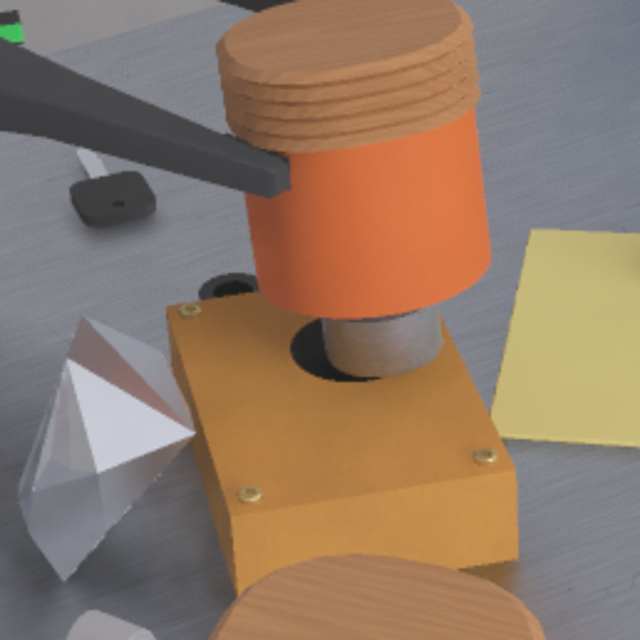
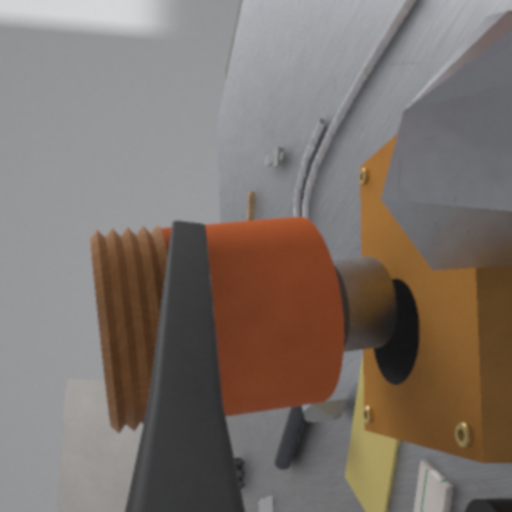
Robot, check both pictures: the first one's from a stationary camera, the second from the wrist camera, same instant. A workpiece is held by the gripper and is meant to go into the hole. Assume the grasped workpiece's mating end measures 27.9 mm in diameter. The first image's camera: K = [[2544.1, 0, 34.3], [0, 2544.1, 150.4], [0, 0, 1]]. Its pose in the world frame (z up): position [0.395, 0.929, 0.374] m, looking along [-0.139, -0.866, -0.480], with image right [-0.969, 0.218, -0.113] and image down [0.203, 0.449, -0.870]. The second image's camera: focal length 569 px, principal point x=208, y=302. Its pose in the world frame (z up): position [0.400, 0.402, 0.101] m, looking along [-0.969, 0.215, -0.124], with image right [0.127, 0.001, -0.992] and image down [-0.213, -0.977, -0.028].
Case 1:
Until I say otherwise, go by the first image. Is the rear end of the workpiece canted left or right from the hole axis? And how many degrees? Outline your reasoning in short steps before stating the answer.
Leading end at x=384, y=351
50 mm back along its center line: x=359, y=160
If it were straight, that would be at x=374, y=171
The difference has a component of 14.6 px left
At about 4.34 px/mm, that's 14.6 / 4.34 = 3.4 mm
Its rear end leans asin(3.4 / 50) = 4° that way, so its leading end points right
Answer: left, 4°
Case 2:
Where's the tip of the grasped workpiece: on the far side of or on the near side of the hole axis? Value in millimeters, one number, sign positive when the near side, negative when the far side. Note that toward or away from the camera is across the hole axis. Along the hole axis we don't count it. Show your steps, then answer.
The first image: leading end at x=384, y=351, hole at x=354, y=345
The second image: leading end at x=374, y=301, hole at x=393, y=331
Let g be the gap along the axis, d the offset away from the first image's camera, and s the offset to the right in the first image
s ≈ 7.2 mm
In the first image it looks -1.8 mm out along the axis: 0.83 g + 0.55 d = -1.8
In the second image it looks -9.0 mm across the axis (down is positive): 0.99 d - 0.13 s = -9.0
Solving: g = 3.2 mm, d = -8.1 mm
Answer: 8.1
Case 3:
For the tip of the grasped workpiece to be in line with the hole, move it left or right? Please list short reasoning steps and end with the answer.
Leading end at x=384, y=351, hole at x=354, y=345
Gap along the axis ≈ 3.3 mm
Pushed straight in, it lands at x=385, y=363
Its miss has a component of 29.9 px right
Scale that way ≈ 4.16 px/mm
Offset = 29.9 / 4.16 = 7.2 mm
Answer: left
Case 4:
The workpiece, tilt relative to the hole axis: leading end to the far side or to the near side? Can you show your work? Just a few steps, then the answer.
Leading end at x=384, y=351
50 mm back along its center line: x=359, y=160
If it were straight, that would be at x=374, y=171
The difference has a component of 13.8 px to the far side
At about 2.13 px/mm, that's 13.8 / 2.13 = 6.5 mm
Its rear end leans asin(6.5 / 50) = 7° that way, so its leading end points to the near side
Answer: near side
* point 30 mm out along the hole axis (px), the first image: x=347, y=241
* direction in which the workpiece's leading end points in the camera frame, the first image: [0.17, 0.92, 0.35]
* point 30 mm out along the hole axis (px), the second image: x=295, y=329
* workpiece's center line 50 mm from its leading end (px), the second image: x=215, y=320
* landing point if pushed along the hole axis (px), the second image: x=385, y=301
